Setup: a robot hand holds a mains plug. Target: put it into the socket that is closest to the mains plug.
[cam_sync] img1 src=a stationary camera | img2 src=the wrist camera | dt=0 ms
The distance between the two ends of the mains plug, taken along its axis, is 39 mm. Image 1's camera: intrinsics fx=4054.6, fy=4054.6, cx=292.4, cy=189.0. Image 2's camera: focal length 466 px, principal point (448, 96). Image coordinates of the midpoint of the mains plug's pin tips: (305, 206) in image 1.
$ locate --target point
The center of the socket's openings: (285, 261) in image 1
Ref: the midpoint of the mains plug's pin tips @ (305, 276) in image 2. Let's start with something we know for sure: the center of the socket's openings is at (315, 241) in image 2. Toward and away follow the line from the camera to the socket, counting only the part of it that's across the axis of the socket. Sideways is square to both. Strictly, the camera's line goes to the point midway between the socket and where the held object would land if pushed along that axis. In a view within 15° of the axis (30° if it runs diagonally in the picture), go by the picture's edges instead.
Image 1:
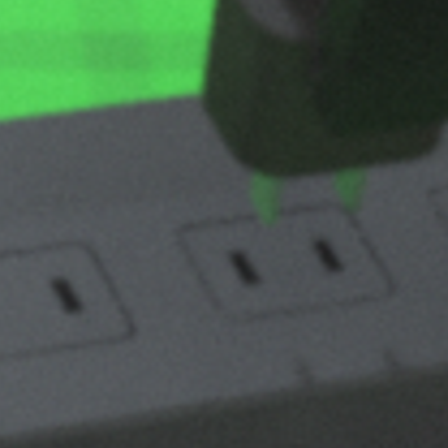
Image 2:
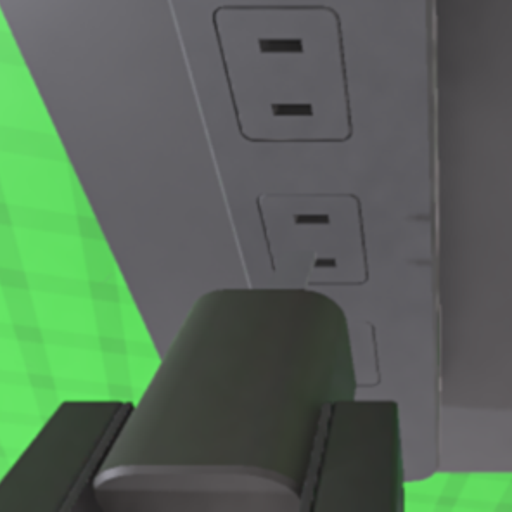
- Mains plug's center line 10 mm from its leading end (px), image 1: (314, 150)
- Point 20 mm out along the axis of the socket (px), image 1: (304, 150)
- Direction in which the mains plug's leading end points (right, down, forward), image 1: [-0.13, 0.78, 0.61]
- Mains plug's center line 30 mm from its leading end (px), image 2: (246, 448)
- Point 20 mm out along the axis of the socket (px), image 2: (287, 323)
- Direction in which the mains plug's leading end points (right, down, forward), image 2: [0.00, -0.46, 0.89]
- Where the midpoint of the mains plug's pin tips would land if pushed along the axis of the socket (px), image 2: (318, 237)
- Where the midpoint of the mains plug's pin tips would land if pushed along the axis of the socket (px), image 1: (295, 263)
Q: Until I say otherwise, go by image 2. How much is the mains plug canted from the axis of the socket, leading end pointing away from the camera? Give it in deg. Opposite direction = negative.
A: 0
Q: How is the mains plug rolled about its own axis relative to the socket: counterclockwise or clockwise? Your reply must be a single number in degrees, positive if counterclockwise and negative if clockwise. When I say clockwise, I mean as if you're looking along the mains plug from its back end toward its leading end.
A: 0
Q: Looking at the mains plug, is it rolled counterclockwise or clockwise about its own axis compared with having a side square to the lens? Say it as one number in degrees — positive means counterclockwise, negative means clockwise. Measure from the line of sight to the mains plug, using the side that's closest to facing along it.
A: 21
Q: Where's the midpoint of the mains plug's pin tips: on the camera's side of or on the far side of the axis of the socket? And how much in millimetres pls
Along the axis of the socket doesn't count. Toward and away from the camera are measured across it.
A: Camera's side, 1.4 mm
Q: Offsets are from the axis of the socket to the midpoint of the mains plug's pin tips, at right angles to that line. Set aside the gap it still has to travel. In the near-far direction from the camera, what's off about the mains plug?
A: It's too near the camera.
